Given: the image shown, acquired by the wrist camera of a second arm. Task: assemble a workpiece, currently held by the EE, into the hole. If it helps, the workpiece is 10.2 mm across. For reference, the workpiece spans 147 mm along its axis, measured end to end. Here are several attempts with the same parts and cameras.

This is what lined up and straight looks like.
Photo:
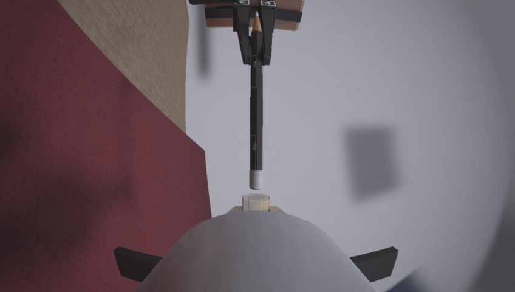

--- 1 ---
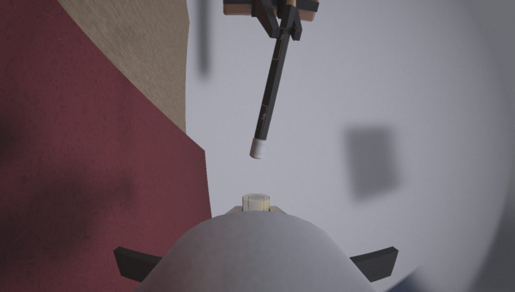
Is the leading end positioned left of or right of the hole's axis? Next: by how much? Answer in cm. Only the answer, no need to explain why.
0.04 cm left
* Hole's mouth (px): (256, 197)

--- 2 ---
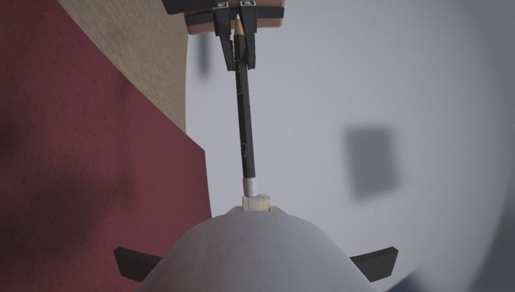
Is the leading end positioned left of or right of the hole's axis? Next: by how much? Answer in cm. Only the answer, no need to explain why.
0.38 cm left
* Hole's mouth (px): (256, 197)

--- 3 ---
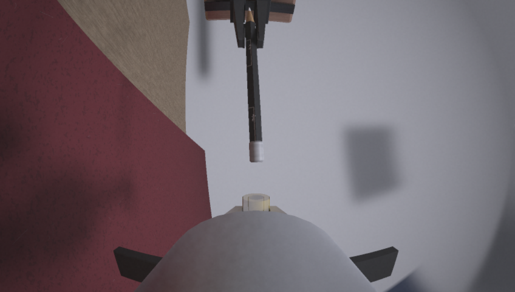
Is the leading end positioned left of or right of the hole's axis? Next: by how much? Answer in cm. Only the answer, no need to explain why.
0.05 cm right
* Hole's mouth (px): (256, 197)

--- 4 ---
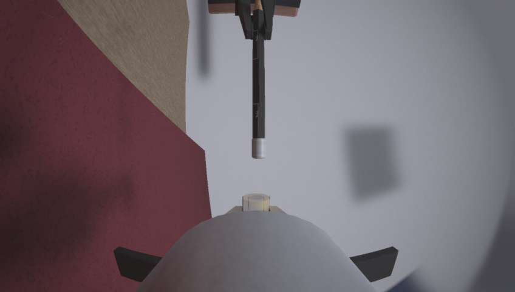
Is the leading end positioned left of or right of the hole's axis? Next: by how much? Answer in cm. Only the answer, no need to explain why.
0.18 cm right
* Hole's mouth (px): (256, 197)

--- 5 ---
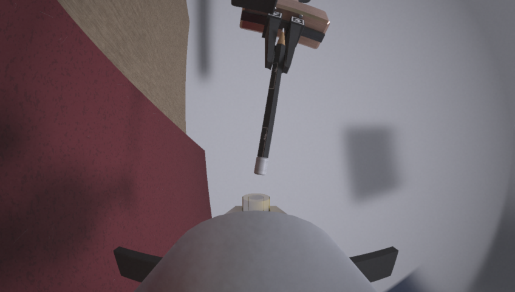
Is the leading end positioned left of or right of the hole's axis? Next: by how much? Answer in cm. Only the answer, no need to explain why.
0.27 cm right
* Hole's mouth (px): (256, 197)

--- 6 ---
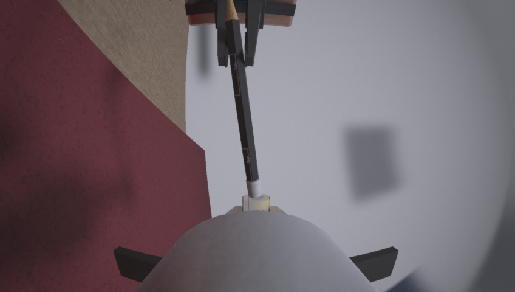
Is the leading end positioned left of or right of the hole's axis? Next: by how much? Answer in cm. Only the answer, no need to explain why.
0.07 cm left
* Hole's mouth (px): (256, 197)

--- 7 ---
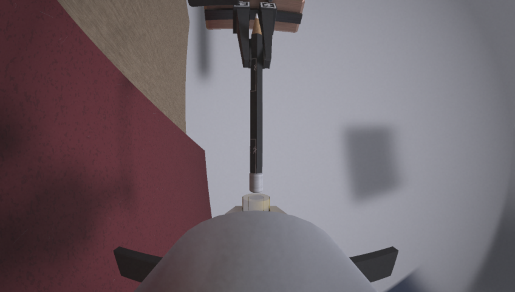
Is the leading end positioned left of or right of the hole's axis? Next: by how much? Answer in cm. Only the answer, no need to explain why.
0.00 cm
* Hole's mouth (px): (256, 197)
